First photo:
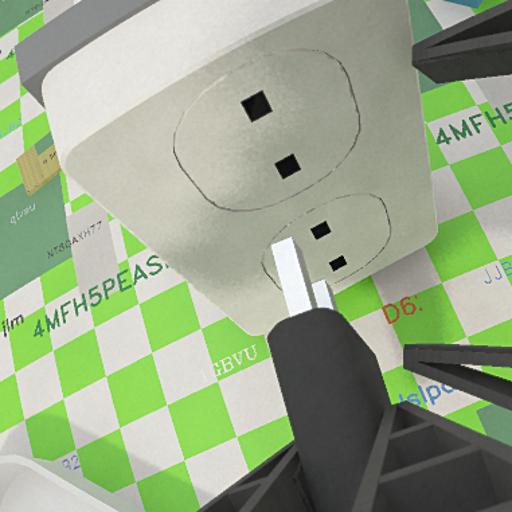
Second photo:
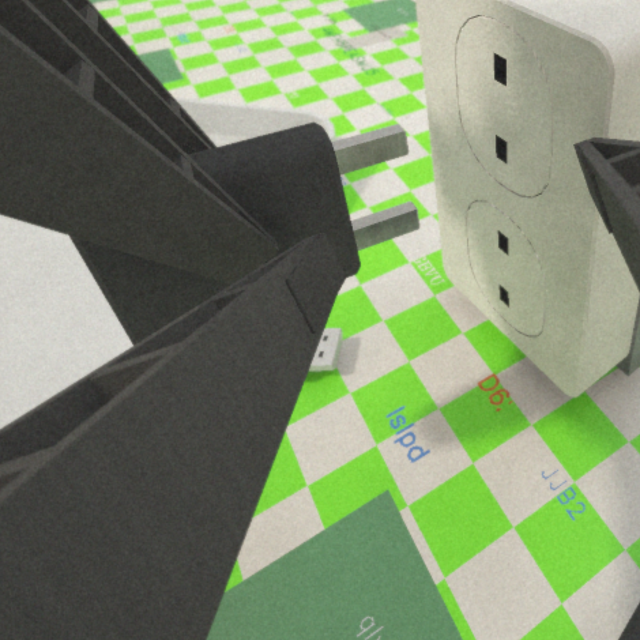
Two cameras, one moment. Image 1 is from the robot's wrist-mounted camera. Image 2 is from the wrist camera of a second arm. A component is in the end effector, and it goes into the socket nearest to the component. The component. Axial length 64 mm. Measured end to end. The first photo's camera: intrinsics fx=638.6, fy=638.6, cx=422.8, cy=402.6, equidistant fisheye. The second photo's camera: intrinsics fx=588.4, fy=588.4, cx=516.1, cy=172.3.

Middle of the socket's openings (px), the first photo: (273, 138)
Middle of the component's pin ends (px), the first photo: (303, 267)
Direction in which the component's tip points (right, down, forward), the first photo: [-0.31, -0.93, 0.20]
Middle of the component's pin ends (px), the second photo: (411, 178)
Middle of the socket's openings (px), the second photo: (500, 111)
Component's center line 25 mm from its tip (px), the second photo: (305, 212)
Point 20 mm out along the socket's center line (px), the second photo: (430, 141)
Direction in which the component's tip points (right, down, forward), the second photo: [0.87, -0.30, 0.40]
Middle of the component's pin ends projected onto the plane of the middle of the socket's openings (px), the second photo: (484, 144)
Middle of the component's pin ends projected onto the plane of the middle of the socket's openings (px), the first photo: (262, 187)

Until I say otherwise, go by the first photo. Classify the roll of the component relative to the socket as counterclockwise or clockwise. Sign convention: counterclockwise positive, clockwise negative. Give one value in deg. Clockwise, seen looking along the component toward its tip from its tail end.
3

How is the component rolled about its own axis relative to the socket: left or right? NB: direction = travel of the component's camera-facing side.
Left

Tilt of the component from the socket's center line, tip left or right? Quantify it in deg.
11° right

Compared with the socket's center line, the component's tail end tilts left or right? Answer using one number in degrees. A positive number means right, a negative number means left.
-11

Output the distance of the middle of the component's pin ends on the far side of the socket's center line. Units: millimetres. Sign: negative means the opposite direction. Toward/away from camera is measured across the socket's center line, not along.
13.2

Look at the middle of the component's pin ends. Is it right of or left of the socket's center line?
Left

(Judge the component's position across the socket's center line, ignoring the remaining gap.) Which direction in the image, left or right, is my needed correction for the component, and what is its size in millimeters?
Right, 6.8 mm

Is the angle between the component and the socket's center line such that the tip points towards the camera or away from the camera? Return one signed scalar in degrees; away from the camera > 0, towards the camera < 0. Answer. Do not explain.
0
